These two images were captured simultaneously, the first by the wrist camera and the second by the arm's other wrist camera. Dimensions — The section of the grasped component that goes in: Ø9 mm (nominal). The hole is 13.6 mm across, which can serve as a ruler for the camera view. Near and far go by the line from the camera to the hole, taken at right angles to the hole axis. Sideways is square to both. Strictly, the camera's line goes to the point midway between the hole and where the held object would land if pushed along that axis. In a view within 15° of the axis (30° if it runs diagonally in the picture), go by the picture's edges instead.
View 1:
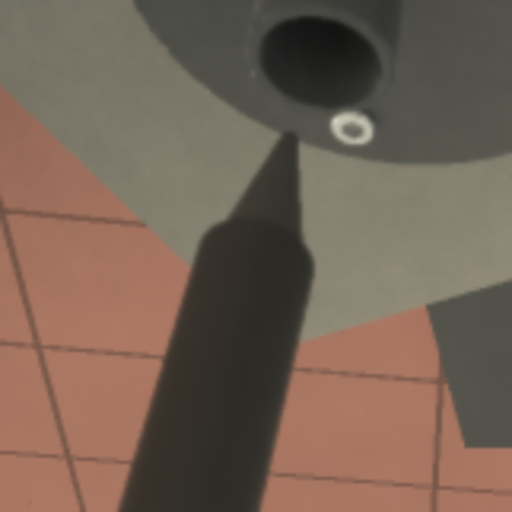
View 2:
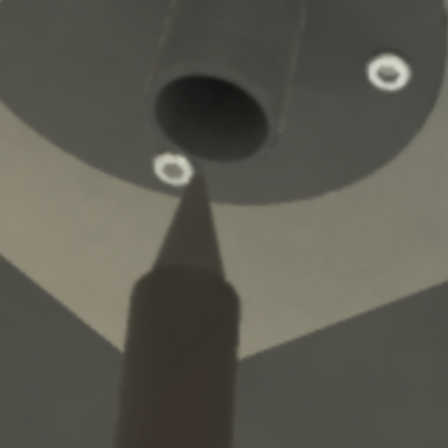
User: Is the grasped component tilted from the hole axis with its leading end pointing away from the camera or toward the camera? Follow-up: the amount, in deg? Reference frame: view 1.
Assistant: Away, 6 degrees
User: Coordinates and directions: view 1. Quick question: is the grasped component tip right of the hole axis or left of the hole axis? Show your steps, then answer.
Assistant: Leading end at [289, 137], hole at [320, 63]
Gap along the axis ≈ 12.4 mm
Pushed straight in, it lands at [304, 57]
Its miss has a component of 16.4 px left
Scale that way ≈ 9.23 px/mm
Offset = 16.4 / 9.23 = 1.8 mm
Answer: Left
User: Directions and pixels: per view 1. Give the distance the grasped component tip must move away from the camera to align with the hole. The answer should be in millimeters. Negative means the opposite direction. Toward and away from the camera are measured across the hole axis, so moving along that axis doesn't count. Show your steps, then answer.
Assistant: View 1: leading end at [289, 137], hole at [320, 63]
View 2: leading end at [197, 180], hole at [211, 119]
Let g be the gap along the axis, d the offset away from view 1's camera, and s the offset to the right in view 1
s ≈ -1.8 mm
In view 1 it looks 8.3 mm out along the axis: 0.69 g + 0.72 d = 8.3
In view 2 it looks 0.1 mm across the axis (right is positive): -0.99 d + 0.17 s = 0.1
Solving: g = 12.5 mm, d = -0.4 mm
Answer: 0.4
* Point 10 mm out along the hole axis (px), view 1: [308, 127]
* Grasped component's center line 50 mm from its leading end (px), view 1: [193, 500]
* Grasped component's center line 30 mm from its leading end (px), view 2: [179, 375]
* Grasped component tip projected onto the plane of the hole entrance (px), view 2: [215, 109]
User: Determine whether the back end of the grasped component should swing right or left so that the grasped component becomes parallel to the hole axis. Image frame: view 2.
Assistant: Left
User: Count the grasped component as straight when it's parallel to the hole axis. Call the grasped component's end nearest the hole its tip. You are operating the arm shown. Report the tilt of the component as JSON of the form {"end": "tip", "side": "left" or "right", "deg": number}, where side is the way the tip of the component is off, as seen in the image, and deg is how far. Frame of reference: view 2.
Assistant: {"end": "tip", "side": "left", "deg": 6}
